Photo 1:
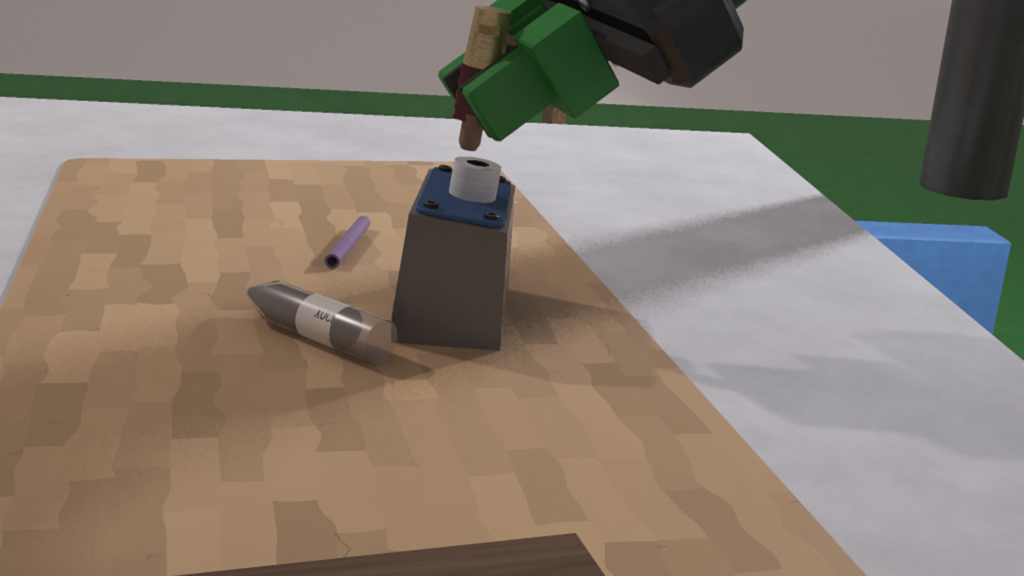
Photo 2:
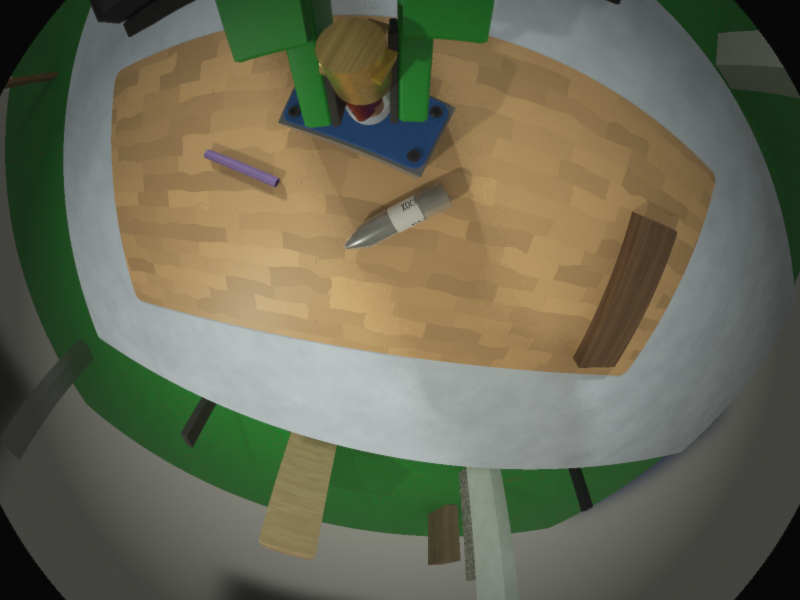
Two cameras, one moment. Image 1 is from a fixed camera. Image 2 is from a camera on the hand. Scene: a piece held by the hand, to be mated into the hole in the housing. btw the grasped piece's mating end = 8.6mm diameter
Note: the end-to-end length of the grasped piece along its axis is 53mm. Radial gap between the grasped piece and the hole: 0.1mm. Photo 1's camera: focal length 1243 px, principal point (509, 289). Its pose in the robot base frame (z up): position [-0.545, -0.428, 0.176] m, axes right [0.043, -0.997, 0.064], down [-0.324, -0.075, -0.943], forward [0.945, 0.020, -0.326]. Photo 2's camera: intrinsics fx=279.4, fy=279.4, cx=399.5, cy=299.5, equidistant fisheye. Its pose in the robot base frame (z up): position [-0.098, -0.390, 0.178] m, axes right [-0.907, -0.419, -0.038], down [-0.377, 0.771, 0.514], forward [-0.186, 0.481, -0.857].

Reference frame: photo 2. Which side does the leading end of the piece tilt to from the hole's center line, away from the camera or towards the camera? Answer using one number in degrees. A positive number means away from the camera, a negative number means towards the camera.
0

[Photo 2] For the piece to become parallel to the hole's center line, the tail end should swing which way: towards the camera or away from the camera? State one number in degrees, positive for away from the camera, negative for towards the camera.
0

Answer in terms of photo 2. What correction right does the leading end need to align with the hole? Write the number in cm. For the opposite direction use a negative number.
-0.08

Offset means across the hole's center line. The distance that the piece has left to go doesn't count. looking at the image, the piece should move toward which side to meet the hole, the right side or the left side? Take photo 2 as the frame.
the left side

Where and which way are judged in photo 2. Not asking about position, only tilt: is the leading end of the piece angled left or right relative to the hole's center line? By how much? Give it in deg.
0°

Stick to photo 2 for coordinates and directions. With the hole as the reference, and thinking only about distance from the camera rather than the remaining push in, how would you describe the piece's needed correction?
Further from the camera

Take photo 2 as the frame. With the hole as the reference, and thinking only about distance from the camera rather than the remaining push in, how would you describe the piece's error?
Closer to the camera than the target
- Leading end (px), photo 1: (468, 149)
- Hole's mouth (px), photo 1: (478, 163)
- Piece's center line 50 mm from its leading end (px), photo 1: (491, 18)
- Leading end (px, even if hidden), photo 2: (372, 107)
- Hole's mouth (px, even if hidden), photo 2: (366, 97)
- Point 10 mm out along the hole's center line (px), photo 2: (363, 89)
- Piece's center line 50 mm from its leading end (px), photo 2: (352, 51)
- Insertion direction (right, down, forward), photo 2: [-0.01, -0.42, 0.91]
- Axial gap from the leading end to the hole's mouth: 0.60 cm
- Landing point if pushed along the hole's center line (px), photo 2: (373, 111)
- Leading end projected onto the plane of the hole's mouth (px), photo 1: (465, 164)
